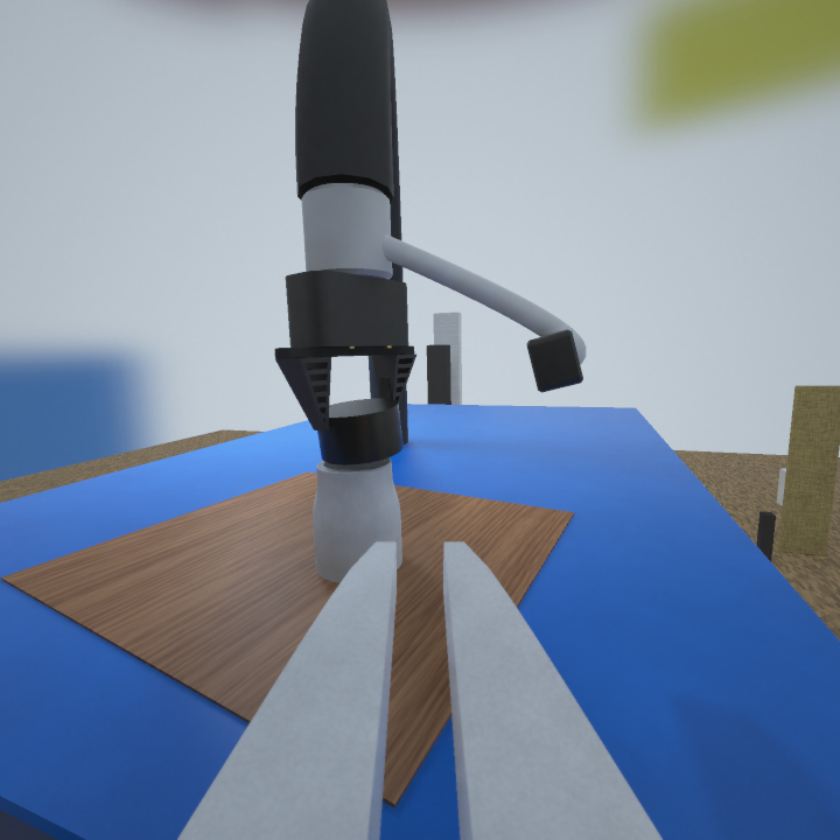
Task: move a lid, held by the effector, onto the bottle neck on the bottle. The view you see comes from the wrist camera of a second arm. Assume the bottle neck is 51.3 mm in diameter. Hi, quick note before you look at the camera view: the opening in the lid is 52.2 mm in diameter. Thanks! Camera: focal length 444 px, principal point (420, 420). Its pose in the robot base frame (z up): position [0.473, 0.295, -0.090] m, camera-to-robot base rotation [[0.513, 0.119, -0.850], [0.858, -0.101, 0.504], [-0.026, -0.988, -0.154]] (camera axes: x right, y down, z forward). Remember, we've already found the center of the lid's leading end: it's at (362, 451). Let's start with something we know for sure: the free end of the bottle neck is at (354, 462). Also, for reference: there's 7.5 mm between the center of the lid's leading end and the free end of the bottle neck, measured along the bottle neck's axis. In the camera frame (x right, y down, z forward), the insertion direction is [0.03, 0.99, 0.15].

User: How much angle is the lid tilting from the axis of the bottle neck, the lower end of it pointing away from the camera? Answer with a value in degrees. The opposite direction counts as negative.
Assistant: 4

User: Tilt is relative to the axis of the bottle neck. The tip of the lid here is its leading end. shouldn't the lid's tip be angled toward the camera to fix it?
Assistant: yes

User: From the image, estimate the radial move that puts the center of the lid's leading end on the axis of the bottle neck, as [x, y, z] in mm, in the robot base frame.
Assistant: [-3.3, -5.1, 0.0]

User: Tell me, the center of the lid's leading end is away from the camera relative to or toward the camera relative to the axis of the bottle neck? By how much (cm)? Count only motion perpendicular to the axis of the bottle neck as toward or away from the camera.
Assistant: Unclear from this view: somewhere between 0.30 cm toward and 1.10 cm away. I'd look again from closer, or from another side.

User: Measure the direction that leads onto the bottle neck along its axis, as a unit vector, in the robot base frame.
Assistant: [0.00, 0.00, -1.00]

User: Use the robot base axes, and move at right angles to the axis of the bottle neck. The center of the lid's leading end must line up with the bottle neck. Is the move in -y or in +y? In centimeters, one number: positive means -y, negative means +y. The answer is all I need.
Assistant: 0.51

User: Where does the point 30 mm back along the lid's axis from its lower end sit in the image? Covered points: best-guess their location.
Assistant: (357, 408)

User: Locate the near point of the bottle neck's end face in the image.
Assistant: (354, 471)

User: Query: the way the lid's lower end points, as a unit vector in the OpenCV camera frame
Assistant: [0.10, 0.97, 0.23]

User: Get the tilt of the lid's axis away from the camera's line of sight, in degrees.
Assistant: 74 degrees

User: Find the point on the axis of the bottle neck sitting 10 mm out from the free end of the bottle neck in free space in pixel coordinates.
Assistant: (353, 447)

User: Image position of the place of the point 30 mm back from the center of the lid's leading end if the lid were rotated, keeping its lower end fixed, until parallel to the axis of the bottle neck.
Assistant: (360, 407)
